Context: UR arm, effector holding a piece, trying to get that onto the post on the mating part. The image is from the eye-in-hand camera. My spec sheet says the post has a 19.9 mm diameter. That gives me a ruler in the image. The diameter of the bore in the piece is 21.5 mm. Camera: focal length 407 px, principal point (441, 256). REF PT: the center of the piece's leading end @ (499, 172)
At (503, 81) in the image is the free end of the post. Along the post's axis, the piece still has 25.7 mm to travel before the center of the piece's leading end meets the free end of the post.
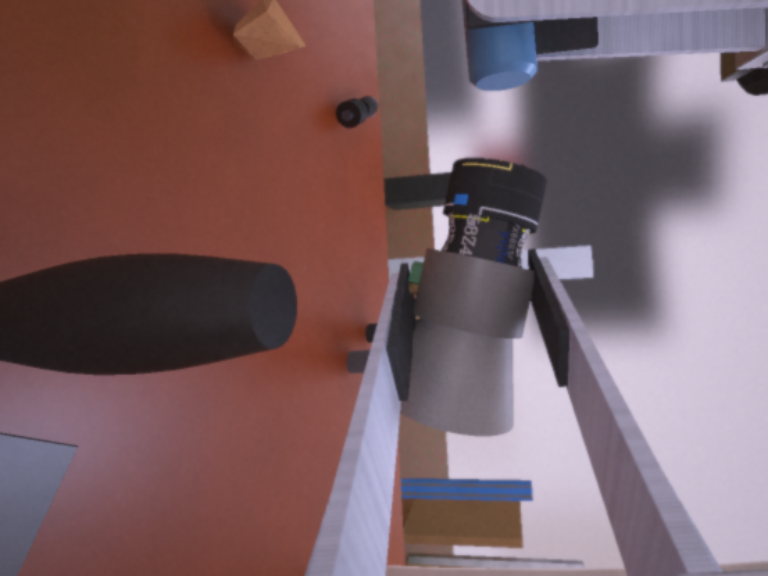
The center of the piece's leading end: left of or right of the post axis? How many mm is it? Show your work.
Leading end at (499, 172), post at (503, 81)
Gap along the axis ≈ 25.7 mm
Pushed straight on, it lands at (492, 90)
Its miss has a component of 11.8 px left
Scale that way ≈ 3.34 px/mm
Offset = 11.8 / 3.34 = 3.5 mm
So: 3.5 mm left

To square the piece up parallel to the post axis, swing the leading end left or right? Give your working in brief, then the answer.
Leading end at (499, 172)
50 mm back along its center line: (466, 326)
If it were straight, that would be at (513, 326)
The difference has a component of 45.3 px left
At about 3.12 px/mm, that's 45.3 / 3.12 = 14.5 mm
Its rear end leans asin(14.5 / 50) = 17° that way, so its leading end points right
So: Left

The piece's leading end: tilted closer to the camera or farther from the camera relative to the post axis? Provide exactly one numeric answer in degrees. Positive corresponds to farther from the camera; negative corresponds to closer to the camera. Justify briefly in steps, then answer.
If it were straight, the piece would be seen about 84° from end-on
It's seen about 76° from end-on
Its rear end leans 84 - 76 = 8° closer to the camera, so its leading end points farther from the camera
So: 8

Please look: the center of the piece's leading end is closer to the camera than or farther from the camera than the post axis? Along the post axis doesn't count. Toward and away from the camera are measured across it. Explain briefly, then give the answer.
Leading end at (499, 172), post at (503, 81)
Gap along the axis ≈ 25.7 mm
Pushed straight on, it lands at (492, 90)
Its miss has a component of 6.6 px farther from the camera
Scale that way ≈ 1.06 px/mm
Offset = 6.6 / 1.06 = 6.2 mm
So: Farther
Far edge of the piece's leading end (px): (499, 183)
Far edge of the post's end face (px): (503, 90)
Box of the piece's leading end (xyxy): [453, 157, 547, 186]
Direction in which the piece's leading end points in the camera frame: [0.21, -0.98, 0.01]
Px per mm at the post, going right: 3.4
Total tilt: 19 degrees
